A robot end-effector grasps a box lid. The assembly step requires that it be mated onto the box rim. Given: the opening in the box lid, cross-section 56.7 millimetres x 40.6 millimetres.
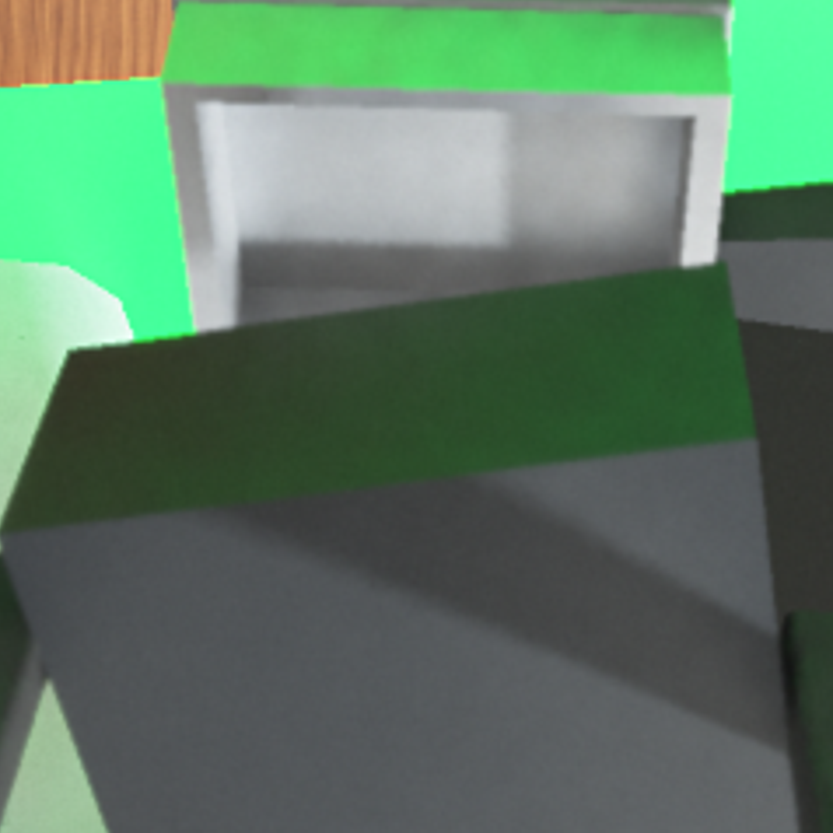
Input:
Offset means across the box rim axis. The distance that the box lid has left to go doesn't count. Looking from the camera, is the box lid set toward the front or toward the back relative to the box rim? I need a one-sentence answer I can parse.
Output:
It is set toward the back.
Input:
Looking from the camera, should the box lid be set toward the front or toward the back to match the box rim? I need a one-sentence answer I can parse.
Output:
It should be set toward the front.
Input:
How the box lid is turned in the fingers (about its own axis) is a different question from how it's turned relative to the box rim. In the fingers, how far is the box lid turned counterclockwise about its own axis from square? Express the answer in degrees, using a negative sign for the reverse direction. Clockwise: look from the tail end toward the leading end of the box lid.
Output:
14
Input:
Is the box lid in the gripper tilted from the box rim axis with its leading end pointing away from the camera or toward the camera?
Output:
Away
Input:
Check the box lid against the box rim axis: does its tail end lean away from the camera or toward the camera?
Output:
Toward
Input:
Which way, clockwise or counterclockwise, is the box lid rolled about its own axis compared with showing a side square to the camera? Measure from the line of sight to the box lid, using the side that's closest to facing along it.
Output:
Counterclockwise
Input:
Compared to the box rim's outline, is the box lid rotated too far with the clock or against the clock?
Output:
against
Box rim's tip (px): [448, 248]
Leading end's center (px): [436, 502]
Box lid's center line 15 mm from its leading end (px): [429, 597]
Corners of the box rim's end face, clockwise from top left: [159, 82], [732, 96], [699, 392], [201, 380]
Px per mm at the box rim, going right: 9.6
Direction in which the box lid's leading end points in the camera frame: [0.00, -0.57, 0.82]
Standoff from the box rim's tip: 31.8 mm
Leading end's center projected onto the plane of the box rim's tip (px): [450, 284]
